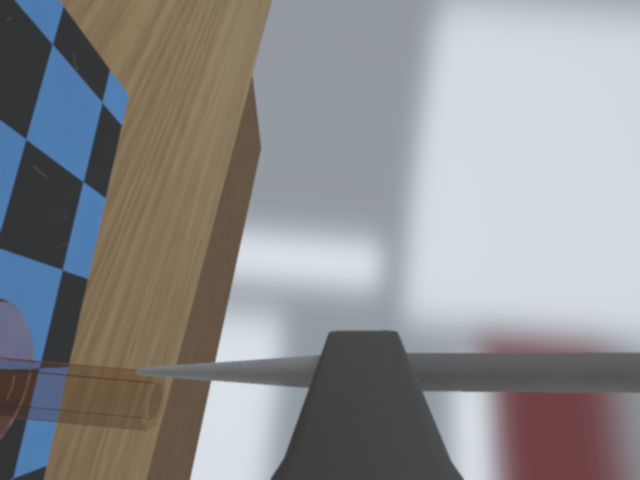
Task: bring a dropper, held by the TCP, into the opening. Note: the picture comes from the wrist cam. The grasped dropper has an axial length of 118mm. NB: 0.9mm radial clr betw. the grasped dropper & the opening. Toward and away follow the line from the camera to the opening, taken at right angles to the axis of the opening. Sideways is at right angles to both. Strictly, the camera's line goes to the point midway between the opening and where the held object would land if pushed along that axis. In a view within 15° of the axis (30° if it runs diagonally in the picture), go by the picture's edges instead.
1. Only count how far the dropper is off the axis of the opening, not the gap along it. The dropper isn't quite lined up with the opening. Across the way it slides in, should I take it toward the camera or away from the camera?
away
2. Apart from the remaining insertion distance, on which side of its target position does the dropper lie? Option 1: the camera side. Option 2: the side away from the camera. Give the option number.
1
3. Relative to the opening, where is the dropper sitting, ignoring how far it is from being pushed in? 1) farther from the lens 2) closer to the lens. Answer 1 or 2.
2
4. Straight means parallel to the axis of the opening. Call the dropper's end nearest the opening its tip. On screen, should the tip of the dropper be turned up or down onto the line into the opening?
up
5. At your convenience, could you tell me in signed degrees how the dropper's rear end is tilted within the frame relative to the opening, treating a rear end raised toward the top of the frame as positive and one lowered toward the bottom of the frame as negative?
+4°
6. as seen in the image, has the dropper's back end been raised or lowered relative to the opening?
it's been raised.
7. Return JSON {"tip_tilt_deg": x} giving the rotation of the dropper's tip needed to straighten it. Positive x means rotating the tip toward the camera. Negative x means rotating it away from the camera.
{"tip_tilt_deg": 6}
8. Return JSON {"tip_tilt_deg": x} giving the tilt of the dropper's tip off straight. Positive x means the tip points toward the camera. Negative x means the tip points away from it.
{"tip_tilt_deg": -6}
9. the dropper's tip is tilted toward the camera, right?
no
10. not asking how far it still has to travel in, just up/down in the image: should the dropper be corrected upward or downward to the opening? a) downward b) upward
a
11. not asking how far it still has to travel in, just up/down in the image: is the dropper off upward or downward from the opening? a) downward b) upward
b
